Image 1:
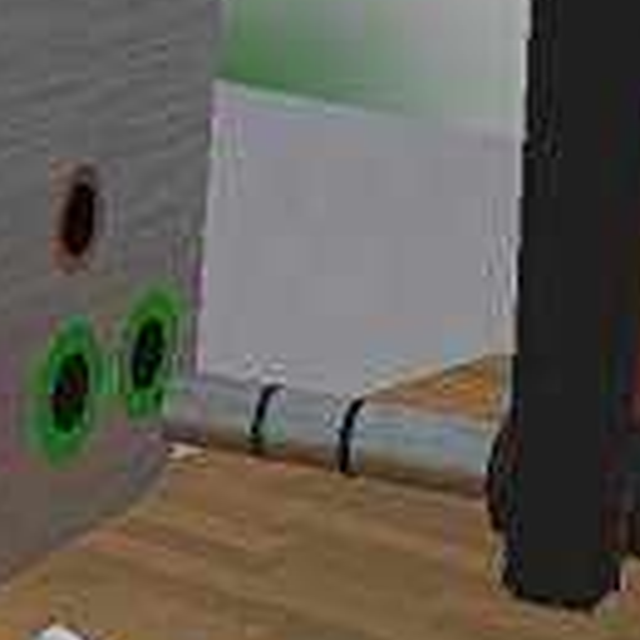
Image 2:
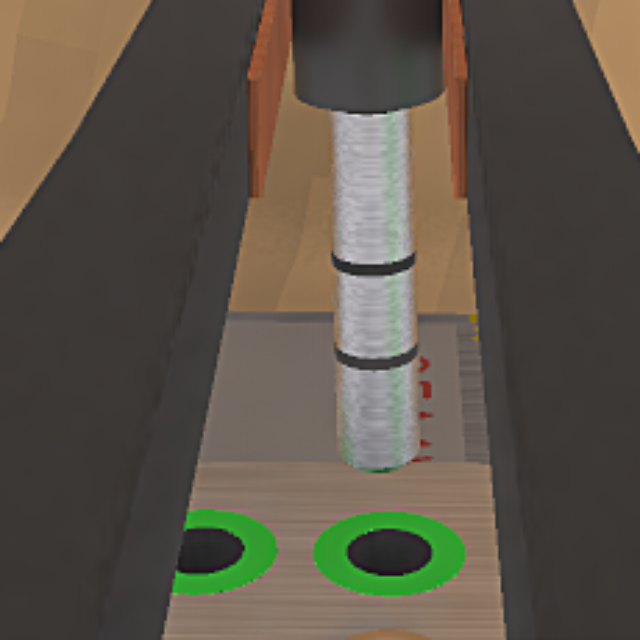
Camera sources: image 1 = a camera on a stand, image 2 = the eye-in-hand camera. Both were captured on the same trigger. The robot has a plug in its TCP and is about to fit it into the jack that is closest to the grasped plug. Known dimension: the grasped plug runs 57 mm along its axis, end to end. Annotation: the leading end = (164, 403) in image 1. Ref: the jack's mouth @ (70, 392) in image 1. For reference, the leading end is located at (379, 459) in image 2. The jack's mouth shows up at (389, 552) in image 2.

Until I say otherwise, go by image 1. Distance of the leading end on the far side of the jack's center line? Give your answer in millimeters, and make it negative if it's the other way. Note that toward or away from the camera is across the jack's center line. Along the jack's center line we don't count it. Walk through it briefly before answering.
Image 1: leading end at (164, 403), jack at (70, 392)
Image 2: leading end at (379, 459), jack at (389, 552)
Let g be the gap along the axis, d the offset away from image 1's camera, and s the offset downward in image 1
s ≈ -0.5 mm
In image 1 it looks 7.8 mm out along the axis: 0.9 g + 0.43 d = 7.8
In image 2 it looks -0.9 mm across the axis (right is positive): -0.95 d + 0.3 s = -0.9
Solving: g = 8.3 mm, d = 0.8 mm
Answer: 0.8

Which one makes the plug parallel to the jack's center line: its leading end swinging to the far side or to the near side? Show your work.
Leading end at (164, 403)
30 mm back along its center line: (509, 465)
If it were straight, that would be at (505, 466)
The difference has a component of 4.2 px to the far side
At about 3.52 px/mm, that's 4.2 / 3.52 = 1.2 mm
Its tail end leans asin(1.2 / 30) = 2° that way, so its leading end points to the near side
Answer: Far side

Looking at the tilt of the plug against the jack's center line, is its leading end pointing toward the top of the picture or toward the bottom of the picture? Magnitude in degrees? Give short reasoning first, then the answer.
Leading end at (164, 403)
30 mm back along its center line: (509, 465)
If it were straight, that would be at (505, 466)
The difference has a component of 1.6 px toward the top of the picture
At about 12.49 px/mm, that's 1.6 / 12.49 = 0.1 mm
Its tail end leans asin(0.1 / 30) = 0° that way
Answer: 0°
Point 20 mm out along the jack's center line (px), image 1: (290, 433)
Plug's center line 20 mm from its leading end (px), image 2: (372, 216)
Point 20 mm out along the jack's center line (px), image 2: (393, 317)
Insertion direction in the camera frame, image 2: [-0.02, 0.97, 0.24]
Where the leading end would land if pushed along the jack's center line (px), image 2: (377, 554)
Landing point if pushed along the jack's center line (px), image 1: (75, 386)

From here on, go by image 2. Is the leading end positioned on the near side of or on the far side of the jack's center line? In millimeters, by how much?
Near side, 0.3 mm

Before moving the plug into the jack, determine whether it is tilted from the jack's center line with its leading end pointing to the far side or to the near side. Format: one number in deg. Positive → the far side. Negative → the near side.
0

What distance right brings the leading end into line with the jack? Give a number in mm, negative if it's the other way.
0.9

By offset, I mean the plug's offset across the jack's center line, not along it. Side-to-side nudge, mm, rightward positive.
0.9 mm
